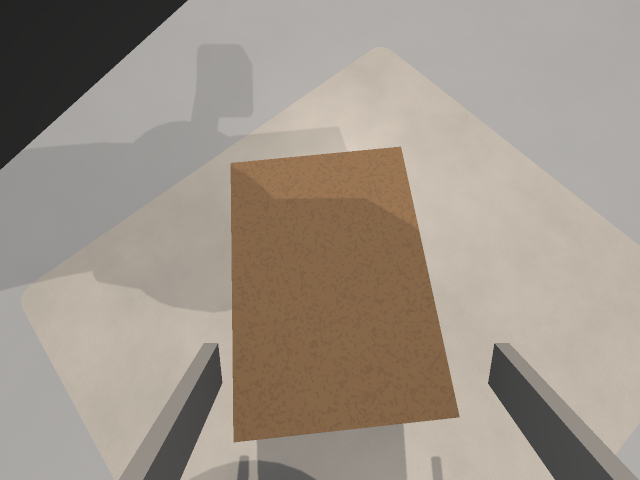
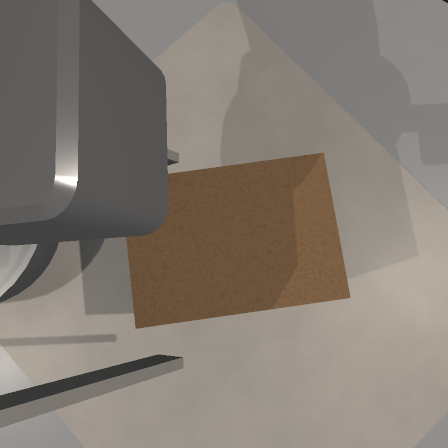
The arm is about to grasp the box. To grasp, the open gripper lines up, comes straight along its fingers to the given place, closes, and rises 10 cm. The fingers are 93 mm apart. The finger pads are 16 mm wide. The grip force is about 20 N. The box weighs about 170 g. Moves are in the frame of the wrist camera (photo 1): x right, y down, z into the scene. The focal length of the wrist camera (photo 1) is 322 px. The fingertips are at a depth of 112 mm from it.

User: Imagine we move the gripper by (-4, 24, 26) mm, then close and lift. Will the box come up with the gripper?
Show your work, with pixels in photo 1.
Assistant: Open fingertips: (230, 394) and (447, 395)
Their height above the table: 53 mm
Way in: clear.
The fingers overlap it by 28 mm from their tips.
Width at the pads: 74 mm
Once gripped, the pads press on it head-on.
Weight: about 170 g
Center of mass: (328, 292)
The pads can hold that.
Answer: Yes

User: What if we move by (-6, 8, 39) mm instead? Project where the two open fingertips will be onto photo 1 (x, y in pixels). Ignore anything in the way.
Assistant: (234, 347) and (433, 347)

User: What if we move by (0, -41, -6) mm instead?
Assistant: (216, 243) and (498, 242)

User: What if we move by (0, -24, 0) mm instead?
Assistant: (221, 292) and (489, 291)
